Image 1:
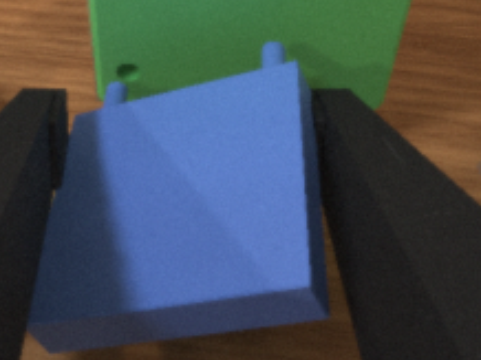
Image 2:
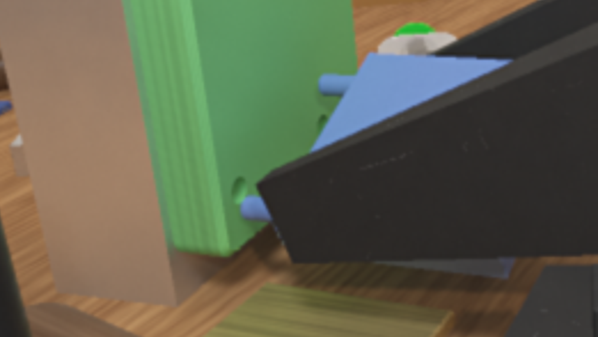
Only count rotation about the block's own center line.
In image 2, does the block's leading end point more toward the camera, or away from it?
Away
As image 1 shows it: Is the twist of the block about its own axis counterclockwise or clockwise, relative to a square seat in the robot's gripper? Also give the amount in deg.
24° counterclockwise
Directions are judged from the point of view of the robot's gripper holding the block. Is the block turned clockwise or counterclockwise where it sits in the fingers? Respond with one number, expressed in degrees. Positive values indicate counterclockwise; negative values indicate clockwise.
24
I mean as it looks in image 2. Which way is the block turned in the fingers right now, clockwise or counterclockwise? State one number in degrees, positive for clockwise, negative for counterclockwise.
-24
